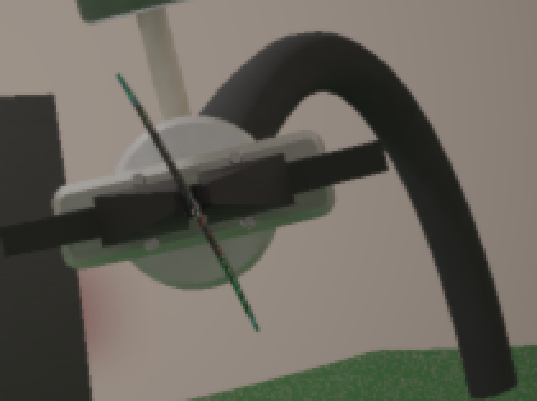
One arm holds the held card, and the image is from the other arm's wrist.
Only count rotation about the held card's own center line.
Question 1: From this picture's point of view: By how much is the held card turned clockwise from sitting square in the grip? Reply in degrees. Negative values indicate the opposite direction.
-17

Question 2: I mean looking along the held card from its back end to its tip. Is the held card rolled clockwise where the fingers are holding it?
Yes
